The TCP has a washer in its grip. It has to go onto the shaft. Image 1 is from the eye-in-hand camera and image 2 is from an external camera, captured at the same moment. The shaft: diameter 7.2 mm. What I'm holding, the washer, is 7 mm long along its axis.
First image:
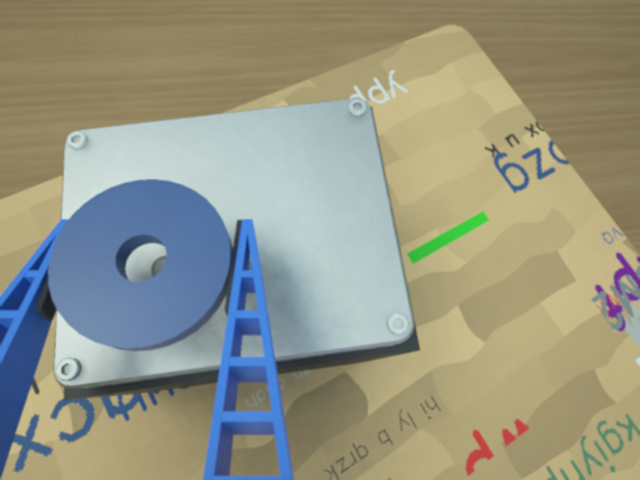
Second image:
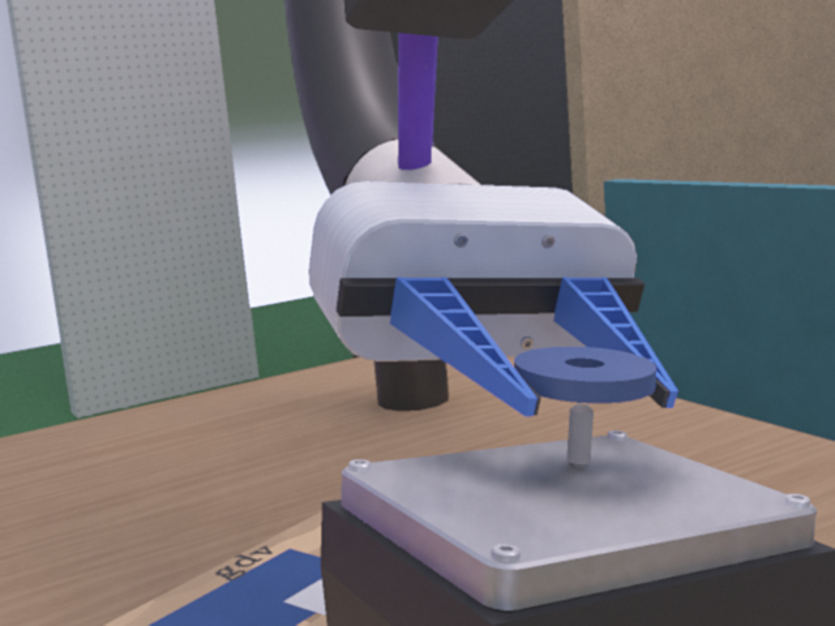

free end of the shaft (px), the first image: (162, 267)
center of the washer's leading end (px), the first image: (149, 265)
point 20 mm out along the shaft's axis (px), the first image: (131, 245)
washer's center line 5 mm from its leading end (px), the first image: (143, 259)
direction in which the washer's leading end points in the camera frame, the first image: [-0.04, 0.35, 0.94]
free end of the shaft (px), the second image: (581, 405)
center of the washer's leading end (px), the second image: (583, 383)
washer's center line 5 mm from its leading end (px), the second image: (584, 367)
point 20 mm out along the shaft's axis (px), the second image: (585, 340)
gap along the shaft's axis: 6 mm
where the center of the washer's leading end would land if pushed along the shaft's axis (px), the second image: (582, 404)
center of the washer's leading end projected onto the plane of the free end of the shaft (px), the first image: (158, 271)

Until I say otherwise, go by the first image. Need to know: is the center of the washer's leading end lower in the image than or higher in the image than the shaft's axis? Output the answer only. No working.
lower

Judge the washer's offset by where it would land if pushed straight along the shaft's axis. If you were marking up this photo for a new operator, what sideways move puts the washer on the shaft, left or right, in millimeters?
Right, 1 mm

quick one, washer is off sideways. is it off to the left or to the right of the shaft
to the left

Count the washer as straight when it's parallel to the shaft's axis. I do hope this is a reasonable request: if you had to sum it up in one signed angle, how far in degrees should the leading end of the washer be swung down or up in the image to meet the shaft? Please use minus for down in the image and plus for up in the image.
+3°

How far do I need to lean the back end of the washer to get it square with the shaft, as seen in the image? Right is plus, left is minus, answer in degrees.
-3°
